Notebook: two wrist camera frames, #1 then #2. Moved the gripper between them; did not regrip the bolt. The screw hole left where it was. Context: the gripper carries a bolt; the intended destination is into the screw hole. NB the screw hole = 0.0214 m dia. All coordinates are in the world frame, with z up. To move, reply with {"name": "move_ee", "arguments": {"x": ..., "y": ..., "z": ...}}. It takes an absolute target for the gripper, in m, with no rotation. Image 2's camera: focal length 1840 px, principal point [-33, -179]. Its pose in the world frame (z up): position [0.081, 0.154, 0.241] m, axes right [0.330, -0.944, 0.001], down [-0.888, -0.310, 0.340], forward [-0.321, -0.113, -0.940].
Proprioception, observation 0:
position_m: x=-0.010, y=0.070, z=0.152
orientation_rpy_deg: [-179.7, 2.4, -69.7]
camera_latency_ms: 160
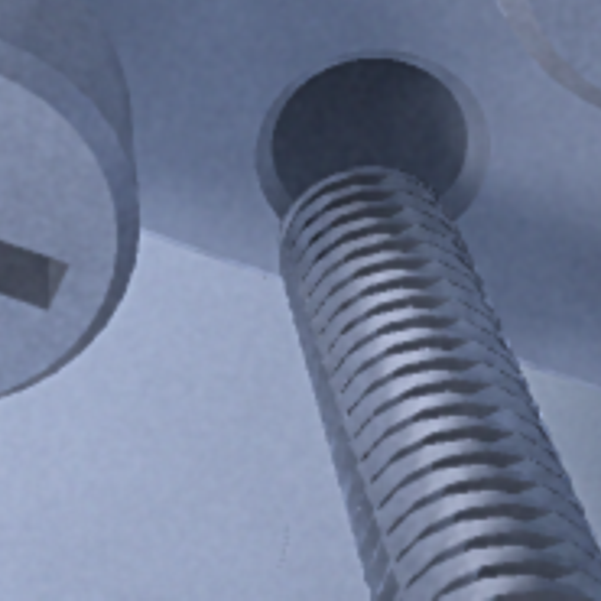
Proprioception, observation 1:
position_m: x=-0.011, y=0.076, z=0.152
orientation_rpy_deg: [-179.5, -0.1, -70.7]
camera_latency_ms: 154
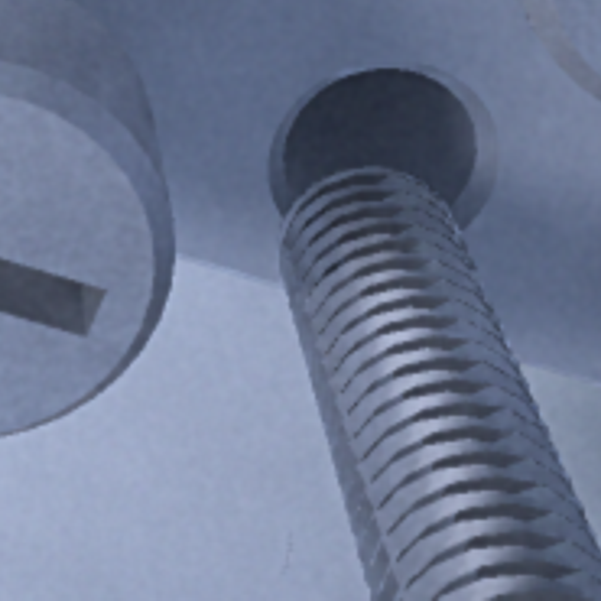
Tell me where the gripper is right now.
x=-0.011, y=0.076, z=0.152
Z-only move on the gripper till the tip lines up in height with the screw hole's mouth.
{"name": "move_ee", "arguments": {"x": -0.011, "y": 0.076, "z": 0.151}}
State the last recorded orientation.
[-179.5, -0.1, -70.7]
